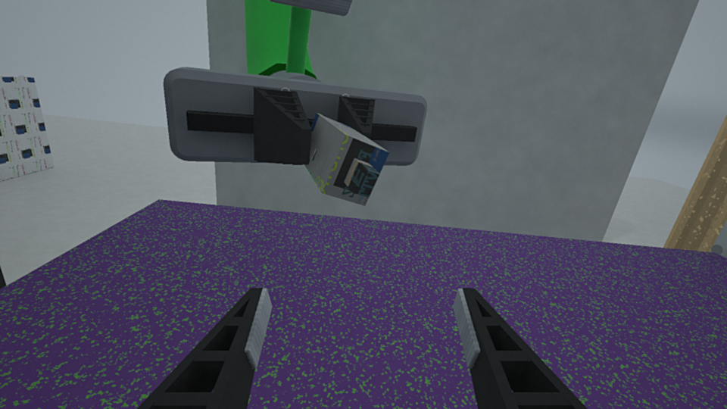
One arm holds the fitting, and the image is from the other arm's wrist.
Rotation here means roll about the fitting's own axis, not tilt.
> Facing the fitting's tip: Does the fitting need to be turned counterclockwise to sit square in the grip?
Yes
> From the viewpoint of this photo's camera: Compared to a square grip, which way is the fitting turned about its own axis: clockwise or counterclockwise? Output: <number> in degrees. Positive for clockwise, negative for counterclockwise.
18
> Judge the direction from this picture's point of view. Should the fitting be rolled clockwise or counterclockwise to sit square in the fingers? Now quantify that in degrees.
Counterclockwise, 18°
